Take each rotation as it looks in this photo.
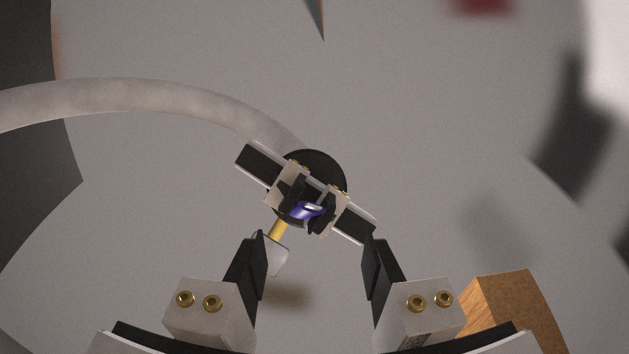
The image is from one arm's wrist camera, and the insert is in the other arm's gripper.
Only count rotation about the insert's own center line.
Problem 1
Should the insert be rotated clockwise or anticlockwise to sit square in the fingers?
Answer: clockwise
